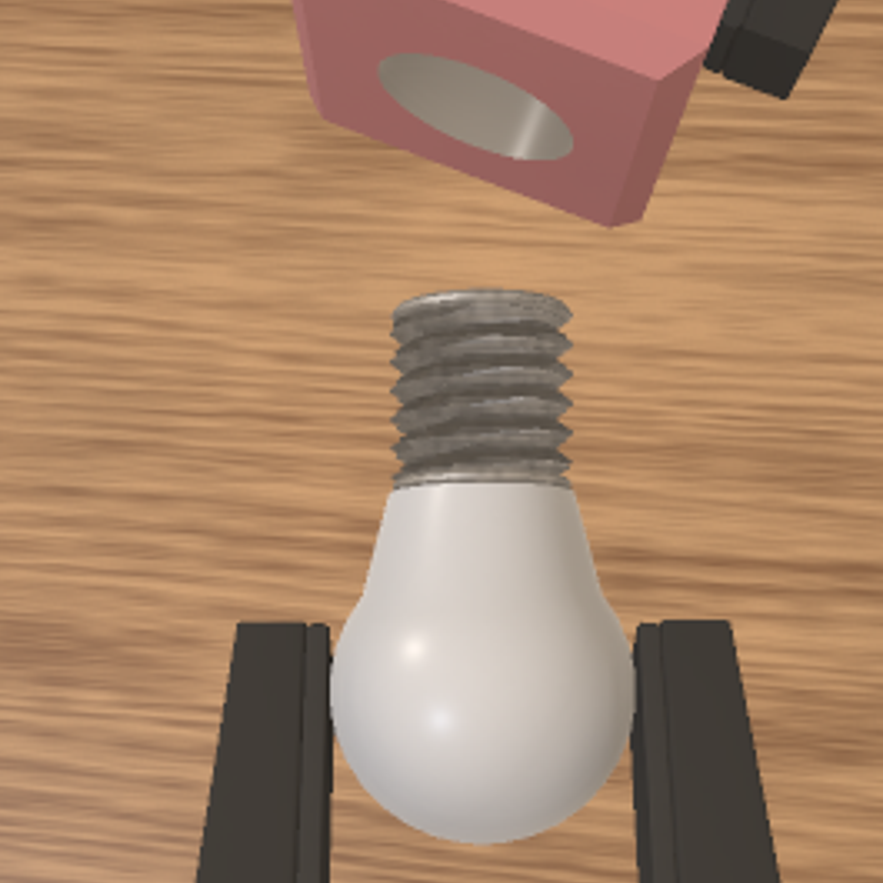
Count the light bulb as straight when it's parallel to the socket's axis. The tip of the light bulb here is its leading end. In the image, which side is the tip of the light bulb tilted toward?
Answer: Left
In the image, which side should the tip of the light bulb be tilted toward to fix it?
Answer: Right
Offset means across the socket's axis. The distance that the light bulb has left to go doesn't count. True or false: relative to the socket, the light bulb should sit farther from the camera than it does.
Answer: False
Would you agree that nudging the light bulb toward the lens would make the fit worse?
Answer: No
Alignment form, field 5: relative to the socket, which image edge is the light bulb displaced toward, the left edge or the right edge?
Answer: Right edge
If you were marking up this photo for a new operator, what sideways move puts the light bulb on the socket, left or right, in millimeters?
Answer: Left, 6 mm
